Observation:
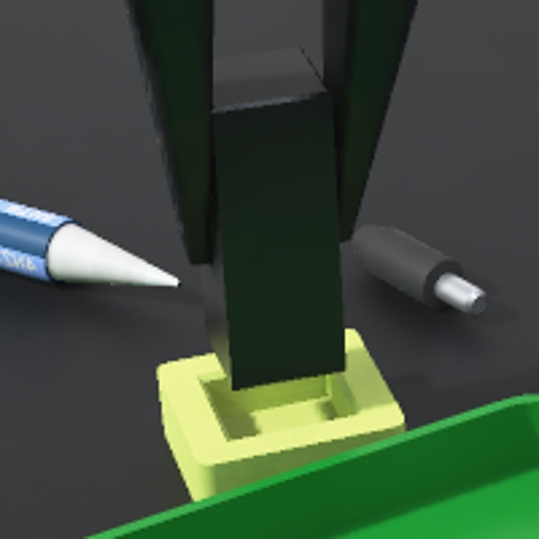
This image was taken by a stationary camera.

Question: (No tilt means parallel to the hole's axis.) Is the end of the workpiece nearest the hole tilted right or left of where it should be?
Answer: left
